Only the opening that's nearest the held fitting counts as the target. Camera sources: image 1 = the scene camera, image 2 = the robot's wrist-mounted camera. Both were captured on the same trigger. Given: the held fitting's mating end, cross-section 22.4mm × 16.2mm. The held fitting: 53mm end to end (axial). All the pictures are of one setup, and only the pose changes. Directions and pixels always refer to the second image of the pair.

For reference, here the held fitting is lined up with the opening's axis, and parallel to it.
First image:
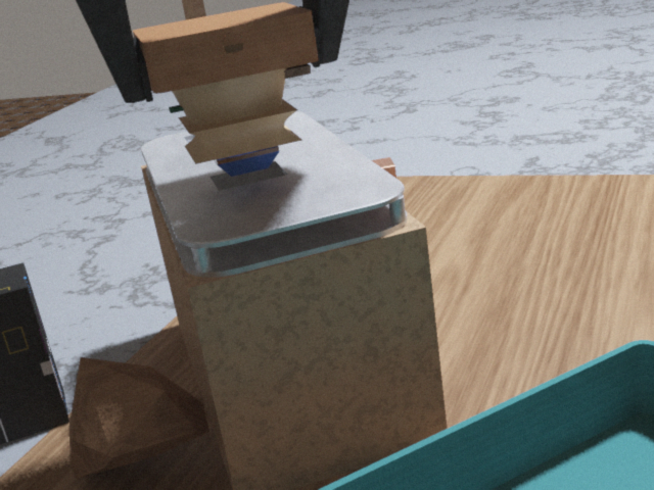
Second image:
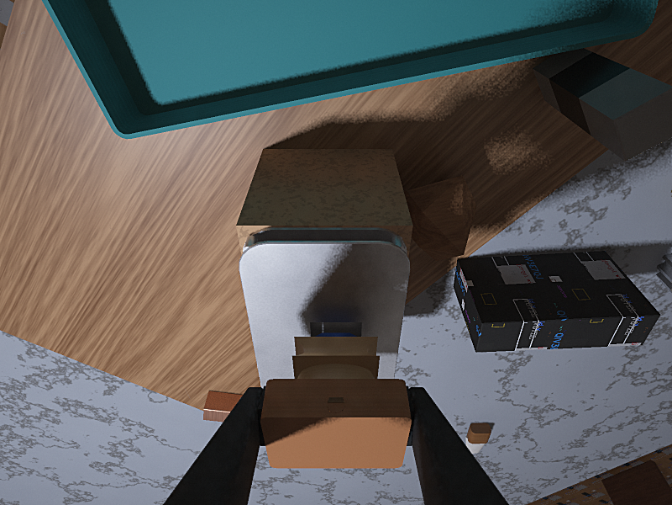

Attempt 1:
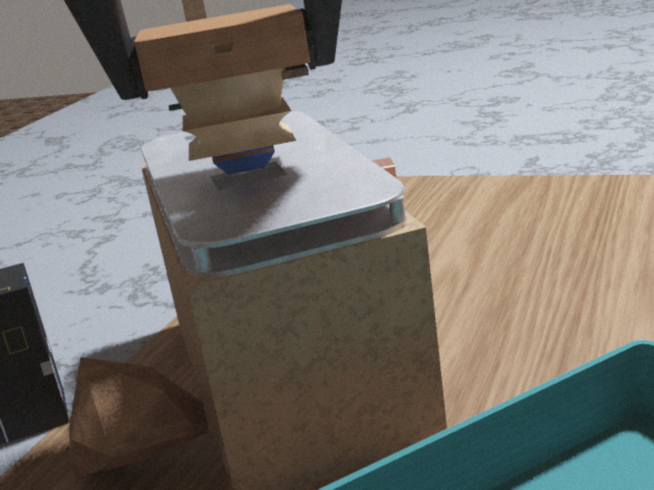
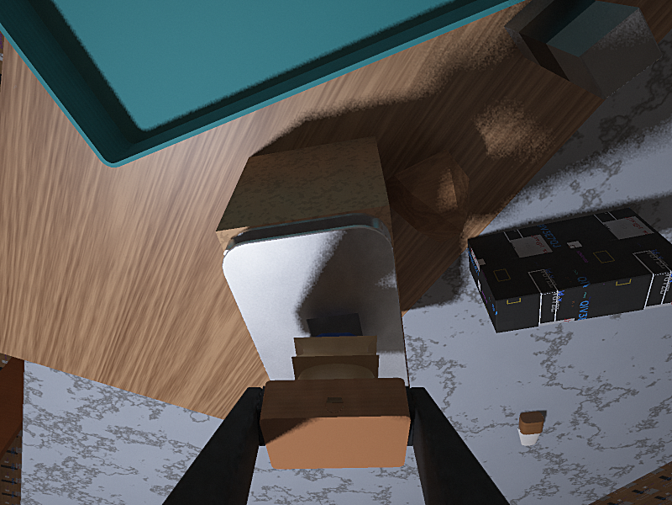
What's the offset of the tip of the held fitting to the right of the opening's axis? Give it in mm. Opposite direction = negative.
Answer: 0.5
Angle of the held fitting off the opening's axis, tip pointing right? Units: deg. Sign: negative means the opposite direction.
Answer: -0.3

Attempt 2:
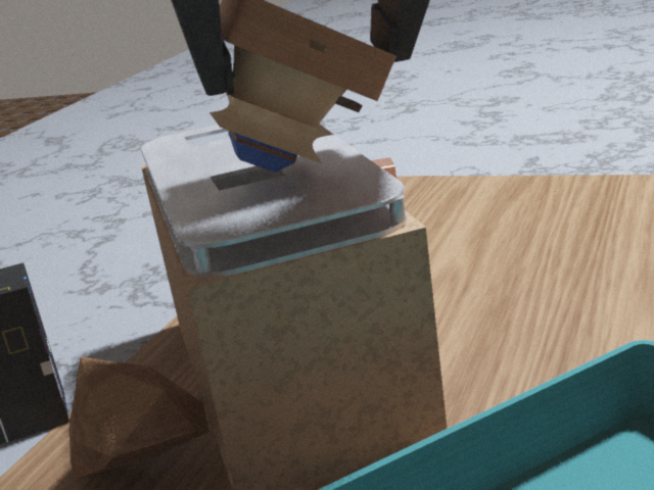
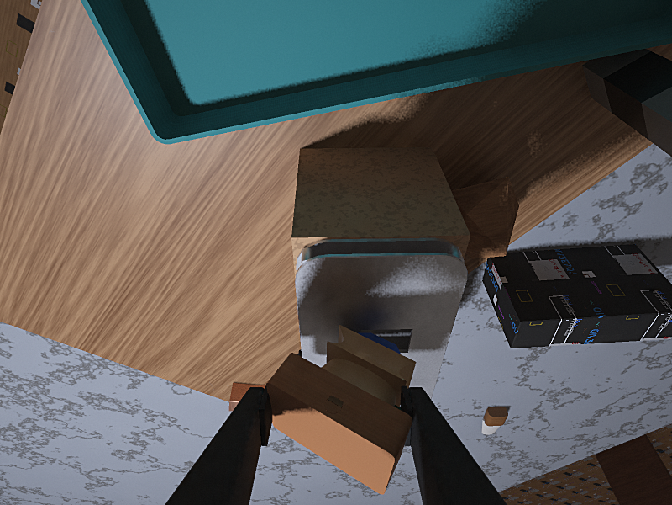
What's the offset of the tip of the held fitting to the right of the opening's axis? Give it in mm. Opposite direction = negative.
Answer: -1.6
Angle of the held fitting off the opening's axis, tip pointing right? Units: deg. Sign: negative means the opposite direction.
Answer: 31.0
